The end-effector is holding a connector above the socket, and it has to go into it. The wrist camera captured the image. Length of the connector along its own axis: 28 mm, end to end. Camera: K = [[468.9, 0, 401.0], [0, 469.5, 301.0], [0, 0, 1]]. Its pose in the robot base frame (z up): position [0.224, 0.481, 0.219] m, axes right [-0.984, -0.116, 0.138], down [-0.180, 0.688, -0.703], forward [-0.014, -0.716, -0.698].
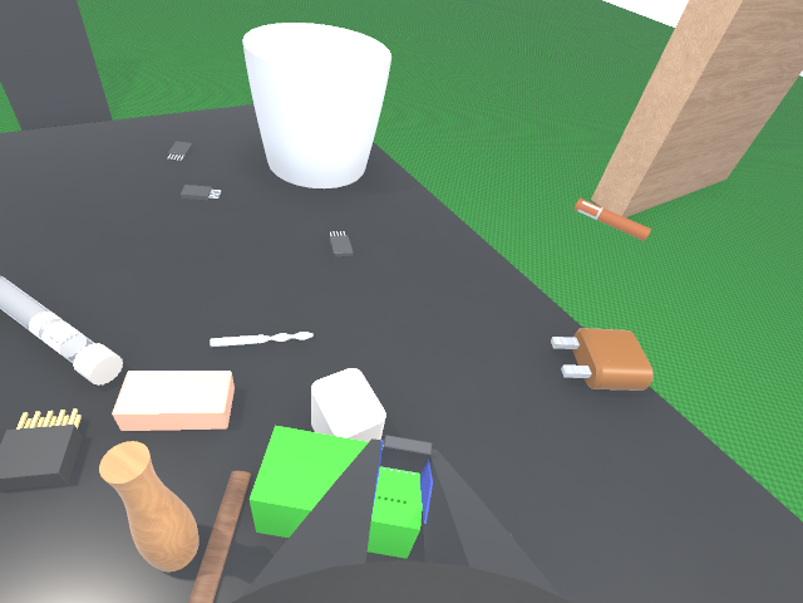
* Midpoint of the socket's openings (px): [392, 499]
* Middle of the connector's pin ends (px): [398, 470]
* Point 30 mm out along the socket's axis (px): [402, 464]
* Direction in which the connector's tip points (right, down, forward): [-0.11, 0.57, 0.81]
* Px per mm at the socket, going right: 2.5
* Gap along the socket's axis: 35 mm
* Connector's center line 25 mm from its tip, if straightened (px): [409, 433]
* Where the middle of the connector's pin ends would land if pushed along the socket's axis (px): [386, 511]
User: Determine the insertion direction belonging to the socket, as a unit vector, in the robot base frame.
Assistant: [0.00, 0.00, -1.00]
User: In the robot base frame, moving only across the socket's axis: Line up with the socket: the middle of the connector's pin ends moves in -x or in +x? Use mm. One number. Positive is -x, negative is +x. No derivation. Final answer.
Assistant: 2
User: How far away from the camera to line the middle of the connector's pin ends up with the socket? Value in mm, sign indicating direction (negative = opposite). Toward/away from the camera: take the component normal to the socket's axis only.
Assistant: 5
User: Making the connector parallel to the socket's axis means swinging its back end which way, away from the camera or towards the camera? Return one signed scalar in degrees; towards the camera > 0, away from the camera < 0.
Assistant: -10
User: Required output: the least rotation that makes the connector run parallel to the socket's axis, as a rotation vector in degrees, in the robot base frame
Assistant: [10, -1, 0]
